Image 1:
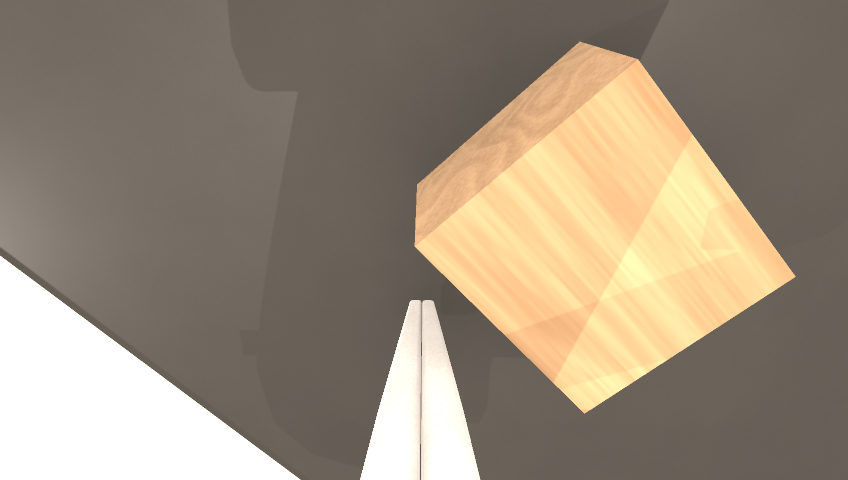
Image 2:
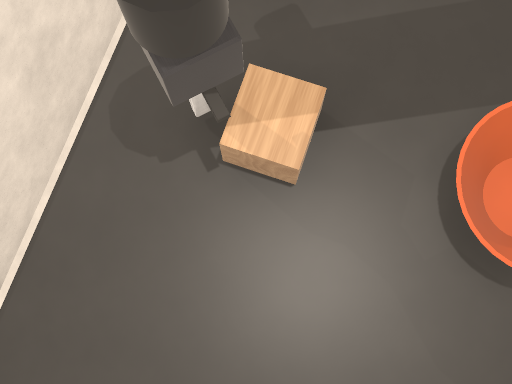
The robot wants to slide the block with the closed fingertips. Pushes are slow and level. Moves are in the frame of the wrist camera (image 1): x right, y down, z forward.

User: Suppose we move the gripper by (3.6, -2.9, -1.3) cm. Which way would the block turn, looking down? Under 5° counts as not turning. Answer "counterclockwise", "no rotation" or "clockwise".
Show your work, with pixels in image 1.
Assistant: The push goes from (421, 317) to (536, 227).
In image 1, it goes mostly right.
The center of mass is at (582, 224). Projected to the push's height, it's at (567, 202).
The push's line passes through the center of mass.
Pushing right, through the center of mass, slides it with almost no turn.
Answer: no rotation
